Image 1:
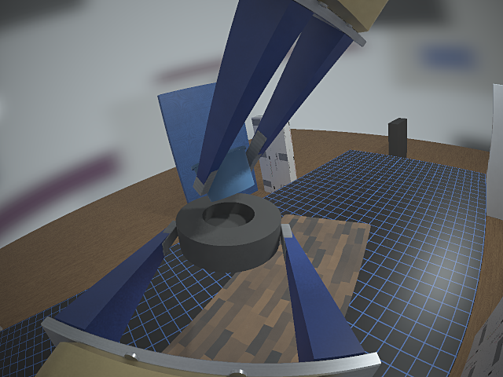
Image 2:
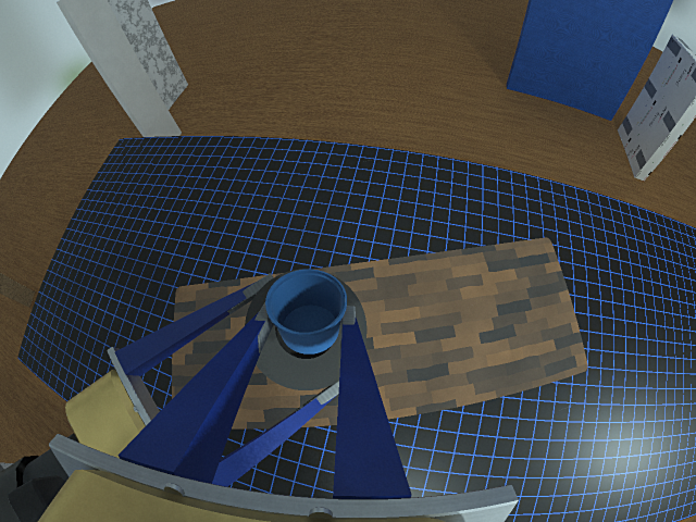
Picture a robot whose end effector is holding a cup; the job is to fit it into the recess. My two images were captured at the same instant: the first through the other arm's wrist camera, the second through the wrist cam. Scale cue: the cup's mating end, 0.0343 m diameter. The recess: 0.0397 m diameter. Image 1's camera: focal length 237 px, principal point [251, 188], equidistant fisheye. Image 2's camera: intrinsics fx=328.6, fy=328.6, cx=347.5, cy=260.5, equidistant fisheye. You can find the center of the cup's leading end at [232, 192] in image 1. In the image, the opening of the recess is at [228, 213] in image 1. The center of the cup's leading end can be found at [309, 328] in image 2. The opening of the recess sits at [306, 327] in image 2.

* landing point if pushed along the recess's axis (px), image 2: [311, 330]
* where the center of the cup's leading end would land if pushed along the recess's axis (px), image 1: [233, 212]
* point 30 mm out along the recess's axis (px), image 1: [226, 176]
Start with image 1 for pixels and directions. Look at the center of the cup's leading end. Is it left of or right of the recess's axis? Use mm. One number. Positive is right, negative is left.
+4
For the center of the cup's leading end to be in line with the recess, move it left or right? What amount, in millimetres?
4 mm left
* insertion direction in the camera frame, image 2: [-0.04, 0.28, 0.96]
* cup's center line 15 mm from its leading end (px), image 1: [224, 173]
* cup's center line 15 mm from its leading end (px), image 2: [307, 313]
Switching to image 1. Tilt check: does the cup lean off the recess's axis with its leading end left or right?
right
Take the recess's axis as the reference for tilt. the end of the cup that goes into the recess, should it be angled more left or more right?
left
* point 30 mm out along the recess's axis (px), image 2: [301, 323]
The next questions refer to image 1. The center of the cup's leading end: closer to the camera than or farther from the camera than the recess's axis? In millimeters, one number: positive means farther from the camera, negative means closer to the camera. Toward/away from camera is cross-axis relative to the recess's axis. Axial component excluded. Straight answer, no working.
+2
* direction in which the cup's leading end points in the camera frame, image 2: [-0.02, 0.69, 0.72]
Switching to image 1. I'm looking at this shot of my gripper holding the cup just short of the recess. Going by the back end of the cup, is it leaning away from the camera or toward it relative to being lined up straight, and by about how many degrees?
Away from the camera, 18.9°
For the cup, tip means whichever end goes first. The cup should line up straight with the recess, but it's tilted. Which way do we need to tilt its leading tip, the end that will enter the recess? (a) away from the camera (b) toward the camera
a
